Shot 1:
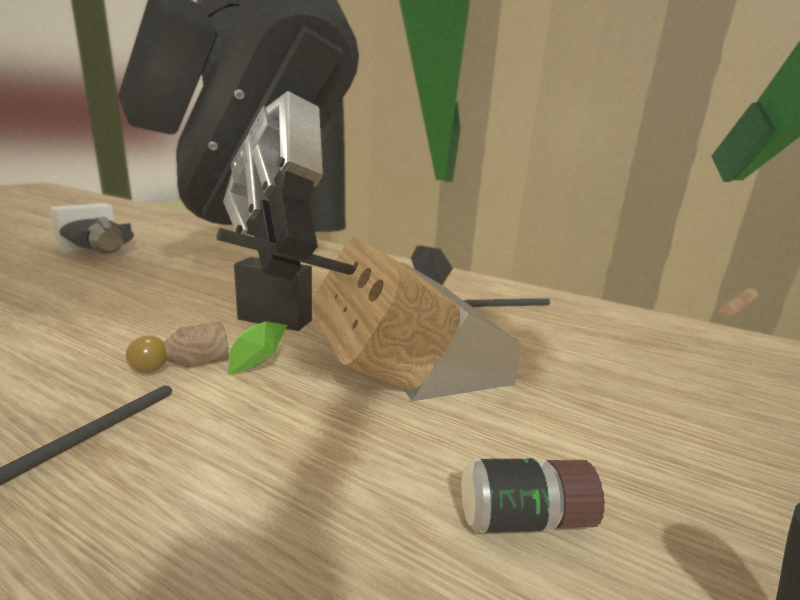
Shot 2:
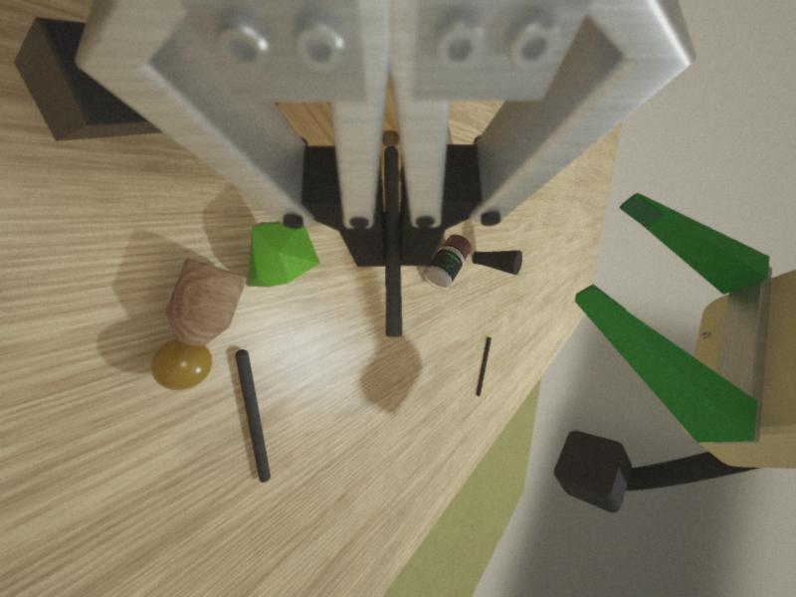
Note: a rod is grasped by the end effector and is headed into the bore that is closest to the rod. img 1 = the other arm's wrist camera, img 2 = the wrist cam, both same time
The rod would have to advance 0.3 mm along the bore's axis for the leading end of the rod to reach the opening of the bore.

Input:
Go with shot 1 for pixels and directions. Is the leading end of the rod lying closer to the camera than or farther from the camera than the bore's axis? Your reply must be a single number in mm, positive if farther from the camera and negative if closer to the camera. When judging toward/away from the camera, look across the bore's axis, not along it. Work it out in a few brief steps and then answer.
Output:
Shot 1: tip at (353,270), bore at (354,267)
Shot 2: tip at (391,148), bore at (390,139)
Let g be the gap along the axis, d the offset away from shot 1's camera, and s the offset downward in shot 1
s ≈ 1.6 mm
In shot 1 it looks -0.7 mm out along the axis: 0.93 g + 0.38 d = -0.7
In shot 2 it looks 2.8 mm out along the axis: 0.55 g - 0.71 d + 0.45 s = 2.8
Solving: g = 0.3 mm, d = -2.7 mm
Answer: -2.7

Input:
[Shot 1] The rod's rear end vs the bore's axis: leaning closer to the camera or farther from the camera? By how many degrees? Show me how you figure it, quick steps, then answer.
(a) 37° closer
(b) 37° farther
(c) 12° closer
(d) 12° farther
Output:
If it were straight, the rod would be seen about 68° from end-on
It's seen about 56° from end-on
Its rear end leans 68 - 56 = 12° closer to the camera, so its tip points farther from the camera
Answer: c

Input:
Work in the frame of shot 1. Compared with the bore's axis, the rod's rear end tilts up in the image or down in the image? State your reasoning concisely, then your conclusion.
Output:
Tip at (353,270)
50 mm back along its center line: (260,245)
If it were straight, that would be at (262,221)
The difference has a component of 21.5 px down in the image
At about 2.26 px/mm, that's 21.5 / 2.26 = 9.5 mm
Its rear end leans asin(9.5 / 50) = 11° that way, so its tip points up in the image
Answer: Down
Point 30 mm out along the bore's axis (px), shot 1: (302,239)
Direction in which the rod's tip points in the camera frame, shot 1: [0.75, 0.18, 0.64]
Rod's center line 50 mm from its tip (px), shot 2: (393,279)
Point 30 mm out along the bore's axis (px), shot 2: (394,198)
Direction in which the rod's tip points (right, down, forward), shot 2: [-0.02, -0.96, 0.26]
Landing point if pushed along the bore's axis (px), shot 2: (391,147)
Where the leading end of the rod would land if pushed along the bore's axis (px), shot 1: (354,271)

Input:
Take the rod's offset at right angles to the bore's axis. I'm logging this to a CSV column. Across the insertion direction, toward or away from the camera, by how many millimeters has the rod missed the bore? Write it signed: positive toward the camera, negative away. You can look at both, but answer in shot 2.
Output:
-3.1

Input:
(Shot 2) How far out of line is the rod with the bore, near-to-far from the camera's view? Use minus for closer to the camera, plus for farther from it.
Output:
+3.1 mm

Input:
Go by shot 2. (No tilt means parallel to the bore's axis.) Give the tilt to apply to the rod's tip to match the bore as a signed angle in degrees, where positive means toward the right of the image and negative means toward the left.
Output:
-3°
